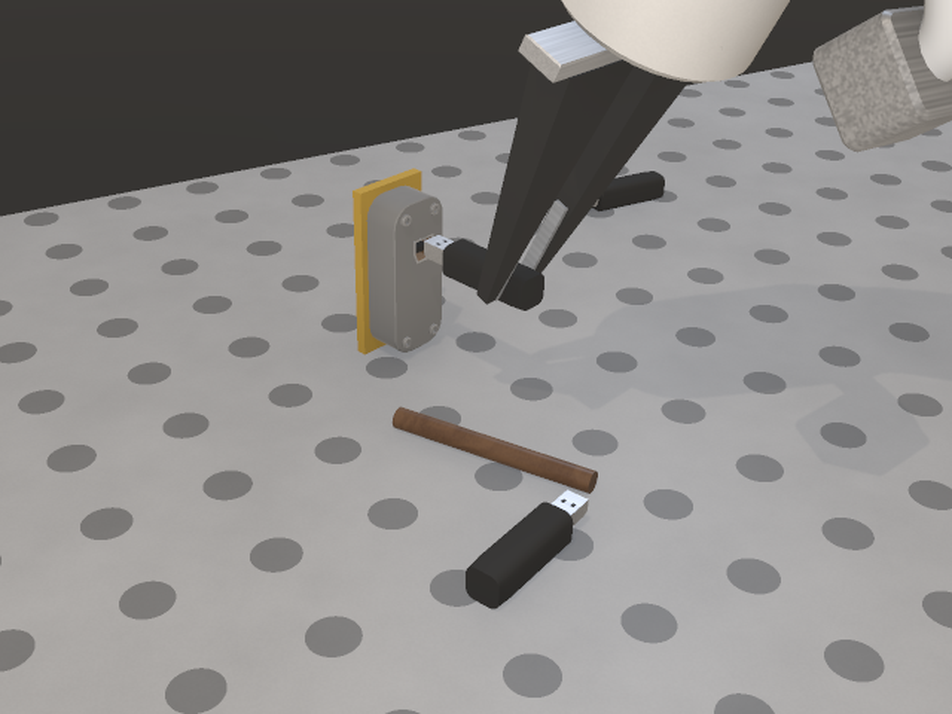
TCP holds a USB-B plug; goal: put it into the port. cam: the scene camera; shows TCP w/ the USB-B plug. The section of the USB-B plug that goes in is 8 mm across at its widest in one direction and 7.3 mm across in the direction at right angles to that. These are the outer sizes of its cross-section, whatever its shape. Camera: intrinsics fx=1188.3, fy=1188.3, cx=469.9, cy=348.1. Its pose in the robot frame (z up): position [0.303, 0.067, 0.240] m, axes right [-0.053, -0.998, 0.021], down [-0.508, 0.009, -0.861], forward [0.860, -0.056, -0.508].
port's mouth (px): (423, 249)
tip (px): (430, 246)
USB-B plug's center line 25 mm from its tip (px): (479, 268)
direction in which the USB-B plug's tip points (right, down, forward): [-0.72, -0.37, 0.59]
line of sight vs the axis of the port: 51 degrees
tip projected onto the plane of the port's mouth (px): (422, 243)
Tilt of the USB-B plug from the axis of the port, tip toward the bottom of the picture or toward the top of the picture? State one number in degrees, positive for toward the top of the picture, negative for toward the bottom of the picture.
1
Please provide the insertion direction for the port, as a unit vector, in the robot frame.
[0.72, 0.69, 0.00]
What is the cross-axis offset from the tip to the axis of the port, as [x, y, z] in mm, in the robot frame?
[0.5, -0.5, -2.8]
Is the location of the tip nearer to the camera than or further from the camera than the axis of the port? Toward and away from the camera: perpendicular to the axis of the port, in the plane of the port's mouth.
nearer
